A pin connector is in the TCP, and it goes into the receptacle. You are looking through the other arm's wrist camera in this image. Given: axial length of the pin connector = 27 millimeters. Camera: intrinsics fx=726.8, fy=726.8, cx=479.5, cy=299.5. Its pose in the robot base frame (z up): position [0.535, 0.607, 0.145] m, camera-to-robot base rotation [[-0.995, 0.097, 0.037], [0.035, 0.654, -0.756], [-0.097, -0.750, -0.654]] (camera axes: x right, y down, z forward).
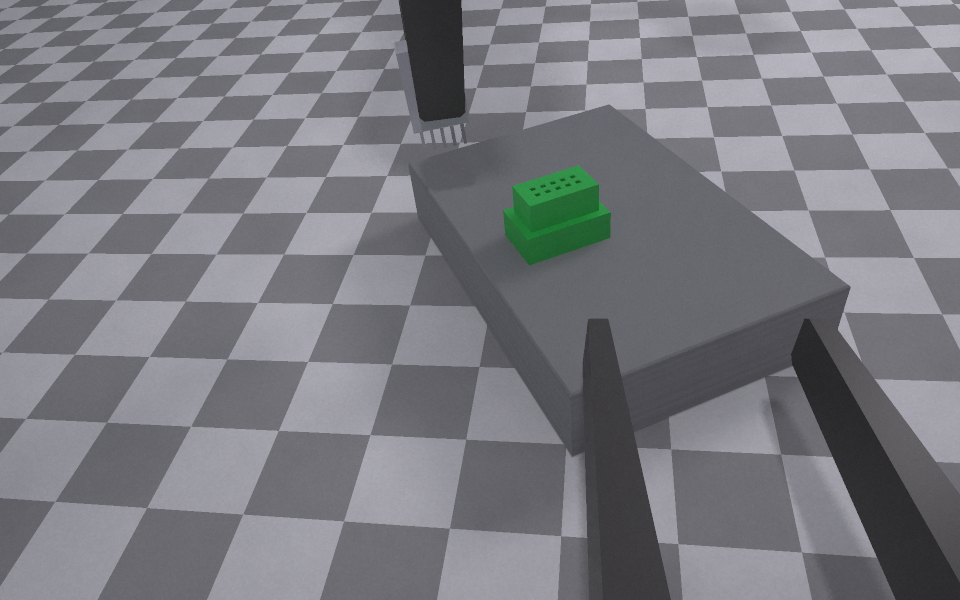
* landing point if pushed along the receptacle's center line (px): (445,149)
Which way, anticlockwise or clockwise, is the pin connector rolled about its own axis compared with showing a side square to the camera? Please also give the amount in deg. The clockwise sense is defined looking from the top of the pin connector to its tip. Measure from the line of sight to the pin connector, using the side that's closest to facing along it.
1° anticlockwise
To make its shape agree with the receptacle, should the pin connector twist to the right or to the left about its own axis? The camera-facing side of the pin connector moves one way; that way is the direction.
right
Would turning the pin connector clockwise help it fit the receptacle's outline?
No.
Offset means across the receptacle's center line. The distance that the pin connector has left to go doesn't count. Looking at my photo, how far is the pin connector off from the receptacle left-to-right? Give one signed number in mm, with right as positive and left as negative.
-25.2 mm
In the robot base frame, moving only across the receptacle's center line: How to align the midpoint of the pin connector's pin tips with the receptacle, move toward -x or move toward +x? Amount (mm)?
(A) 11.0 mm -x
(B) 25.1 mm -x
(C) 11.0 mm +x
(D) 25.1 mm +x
B
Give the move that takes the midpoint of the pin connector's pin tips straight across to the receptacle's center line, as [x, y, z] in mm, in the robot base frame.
[-25.1, 21.6, 0.0]
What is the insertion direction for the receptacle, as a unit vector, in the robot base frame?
[0.00, 0.00, -1.00]
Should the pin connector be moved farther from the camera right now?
No
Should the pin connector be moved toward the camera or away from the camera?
toward the camera
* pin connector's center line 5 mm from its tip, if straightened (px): (442,126)
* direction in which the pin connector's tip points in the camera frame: [0.14, 0.72, 0.68]
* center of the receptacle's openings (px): (555,185)
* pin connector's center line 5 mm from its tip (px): (441,126)
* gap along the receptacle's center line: 1.4 mm
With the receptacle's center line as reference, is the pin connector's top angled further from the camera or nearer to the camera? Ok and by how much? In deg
2° nearer
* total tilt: 3°
